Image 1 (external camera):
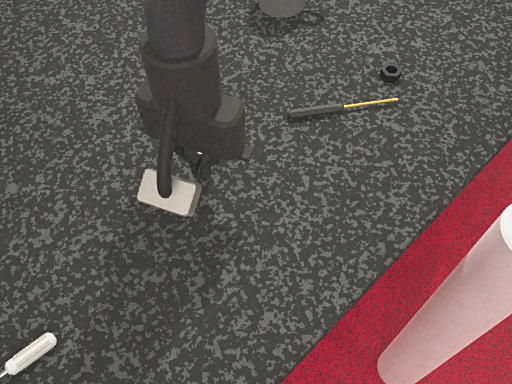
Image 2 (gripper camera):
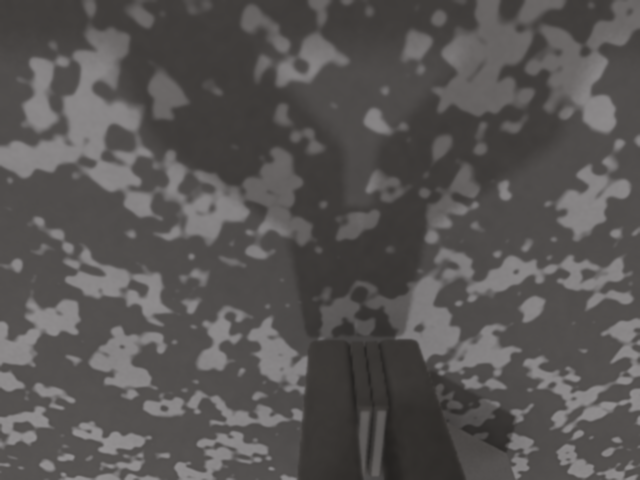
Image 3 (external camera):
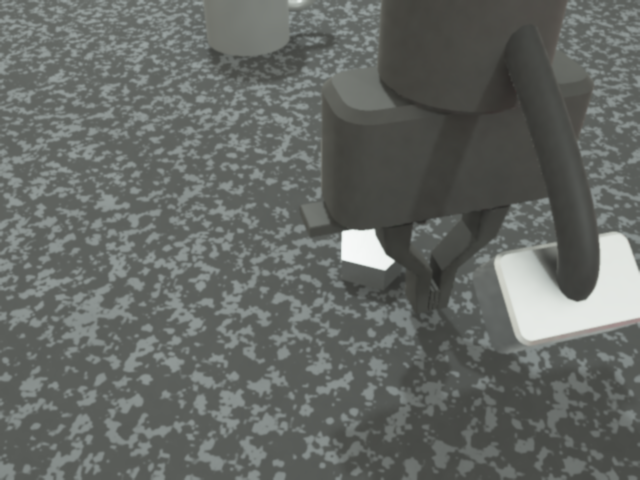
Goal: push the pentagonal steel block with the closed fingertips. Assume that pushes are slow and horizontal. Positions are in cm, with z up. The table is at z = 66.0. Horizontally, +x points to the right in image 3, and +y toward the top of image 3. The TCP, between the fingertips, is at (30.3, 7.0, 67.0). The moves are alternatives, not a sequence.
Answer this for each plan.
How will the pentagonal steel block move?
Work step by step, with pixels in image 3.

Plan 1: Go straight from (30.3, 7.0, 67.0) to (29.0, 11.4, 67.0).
Center of mass: (371, 255)
Path: (426, 299) to (395, 245)
Looking along the push, its line passes 1.6 cm right of the center of mass.
Pushing on the right turns it counterclockwise.
Answer: It slides, and turns counterclockwise by about 40° (seen from above).

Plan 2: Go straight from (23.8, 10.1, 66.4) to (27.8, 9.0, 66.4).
Center of mass: (371, 255)
Path: (304, 266) to (376, 280)
Looking along the push, its line passes 1.6 cm right of the center of mass.
Pushing on the right turns it counterclockwise.
Answer: It slides, and turns counterclockwise by about 55° (seen from above).
